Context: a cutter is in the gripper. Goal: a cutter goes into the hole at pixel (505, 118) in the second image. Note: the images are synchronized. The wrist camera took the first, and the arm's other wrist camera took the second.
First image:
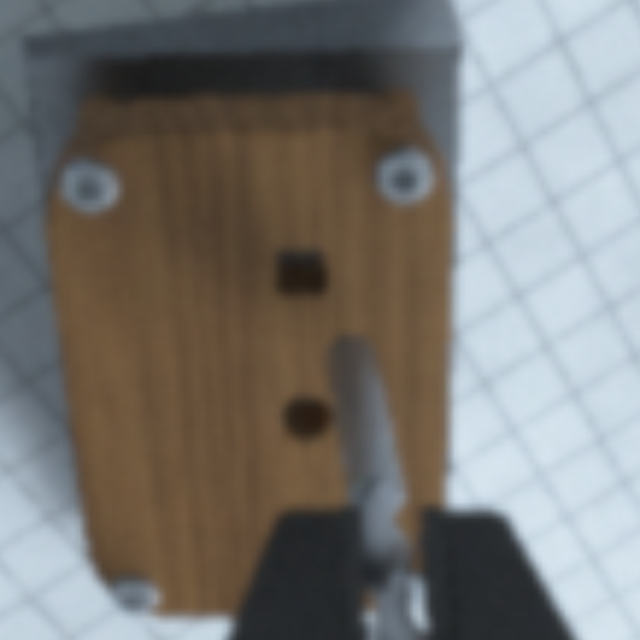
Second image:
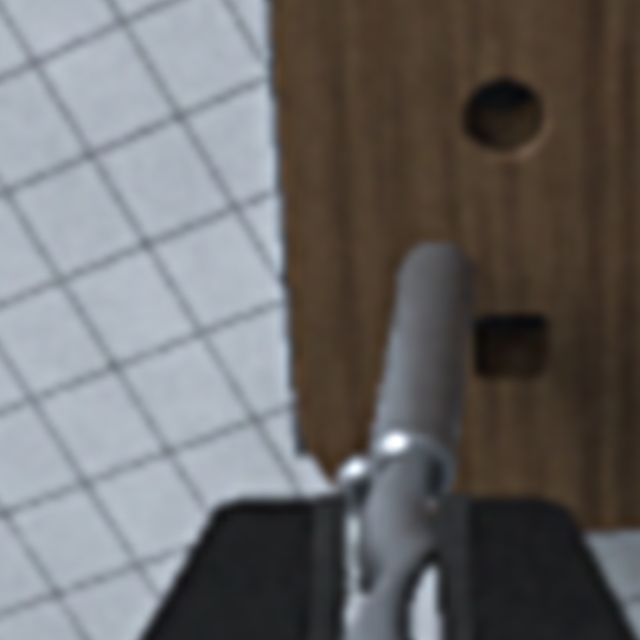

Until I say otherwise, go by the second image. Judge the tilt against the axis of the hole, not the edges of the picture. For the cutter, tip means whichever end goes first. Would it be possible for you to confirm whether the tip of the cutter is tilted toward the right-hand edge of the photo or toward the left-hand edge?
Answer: It is tilted toward the right-hand edge.

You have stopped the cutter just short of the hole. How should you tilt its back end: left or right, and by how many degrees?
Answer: Right, 4°

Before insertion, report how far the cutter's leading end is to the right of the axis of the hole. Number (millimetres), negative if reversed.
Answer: -5

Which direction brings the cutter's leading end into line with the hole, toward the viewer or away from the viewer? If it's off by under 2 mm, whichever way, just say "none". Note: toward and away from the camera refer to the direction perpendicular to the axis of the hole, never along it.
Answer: Toward

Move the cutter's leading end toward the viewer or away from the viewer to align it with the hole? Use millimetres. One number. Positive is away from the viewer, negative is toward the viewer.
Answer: -11
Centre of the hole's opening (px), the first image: (305, 418)
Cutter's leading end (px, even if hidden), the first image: (349, 352)
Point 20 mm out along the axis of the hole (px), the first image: (307, 524)
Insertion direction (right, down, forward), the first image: [-0.01, -0.64, 0.77]
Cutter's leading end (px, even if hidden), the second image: (440, 272)
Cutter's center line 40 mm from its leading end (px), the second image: (395, 586)
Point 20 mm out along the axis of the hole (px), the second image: (512, 249)
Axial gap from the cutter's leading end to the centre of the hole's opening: 3 mm
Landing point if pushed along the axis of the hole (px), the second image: (440, 251)
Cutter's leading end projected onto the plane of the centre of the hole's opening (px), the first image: (348, 337)
